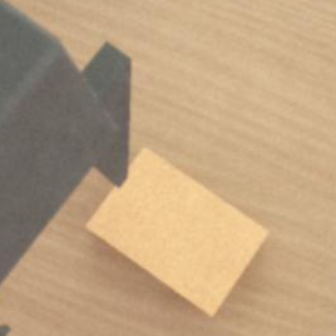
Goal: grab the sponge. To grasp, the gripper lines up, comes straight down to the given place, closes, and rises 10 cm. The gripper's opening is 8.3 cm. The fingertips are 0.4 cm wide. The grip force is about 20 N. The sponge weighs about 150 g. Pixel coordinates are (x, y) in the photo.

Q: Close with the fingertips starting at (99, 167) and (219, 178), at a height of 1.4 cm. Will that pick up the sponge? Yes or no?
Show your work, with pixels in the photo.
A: Way in: clear.
The fingers overlap it by 1.4 cm from their tips.
They meet a corner or a slope.
That's too steep for friction to hold.
Answer: No
